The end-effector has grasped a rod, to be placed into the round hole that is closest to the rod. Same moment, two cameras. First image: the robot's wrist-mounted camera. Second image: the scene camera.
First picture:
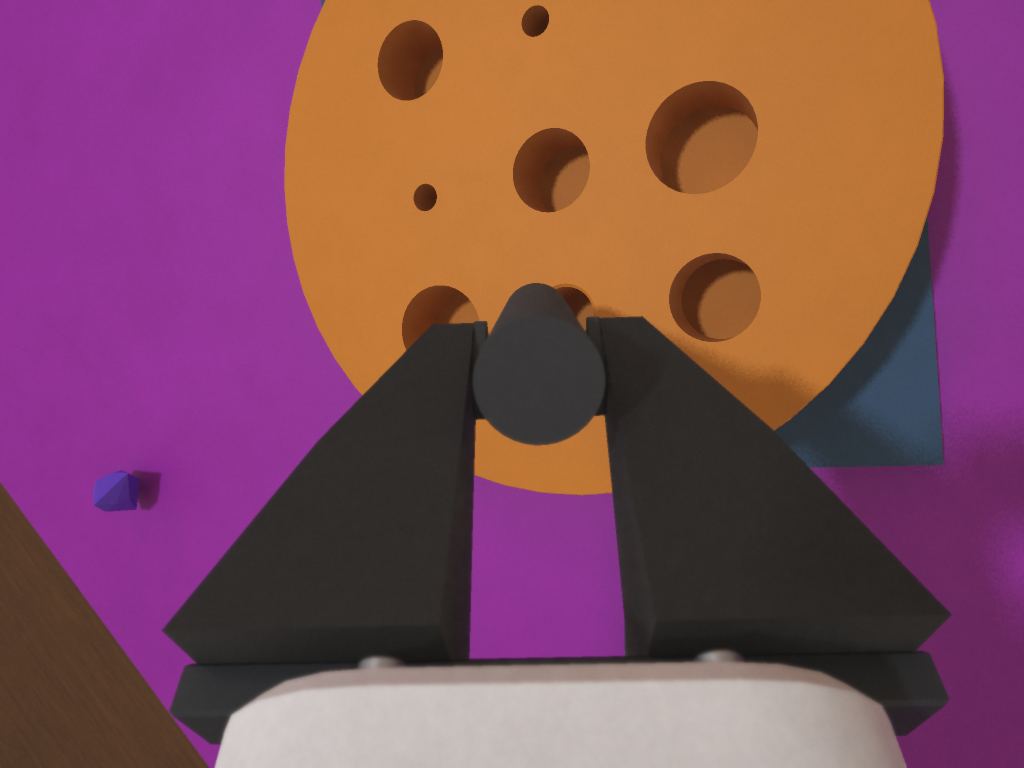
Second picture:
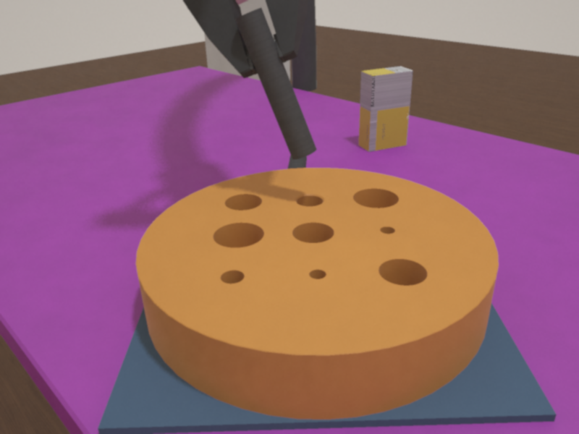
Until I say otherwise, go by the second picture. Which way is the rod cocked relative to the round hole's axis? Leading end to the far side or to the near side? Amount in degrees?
near side, 7°
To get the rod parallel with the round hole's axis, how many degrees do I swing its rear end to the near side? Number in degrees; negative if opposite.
+7
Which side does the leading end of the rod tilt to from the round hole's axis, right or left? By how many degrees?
right, 21°
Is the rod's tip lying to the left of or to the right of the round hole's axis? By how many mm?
left, 3.4 mm
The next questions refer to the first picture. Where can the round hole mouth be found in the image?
[565, 315]
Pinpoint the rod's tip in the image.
[536, 315]
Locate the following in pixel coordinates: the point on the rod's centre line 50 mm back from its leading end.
[537, 337]
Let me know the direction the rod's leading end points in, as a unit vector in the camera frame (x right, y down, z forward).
[0.03, -0.20, 0.98]
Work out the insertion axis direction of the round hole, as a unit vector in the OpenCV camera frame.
[0.39, -0.10, 0.91]
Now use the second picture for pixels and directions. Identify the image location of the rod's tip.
[304, 153]
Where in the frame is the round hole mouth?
[309, 199]
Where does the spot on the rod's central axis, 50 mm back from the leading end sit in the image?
[277, 86]
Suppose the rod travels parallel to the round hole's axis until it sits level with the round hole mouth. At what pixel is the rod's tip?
[305, 200]
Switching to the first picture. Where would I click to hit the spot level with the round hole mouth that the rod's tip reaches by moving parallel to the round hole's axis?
[574, 314]
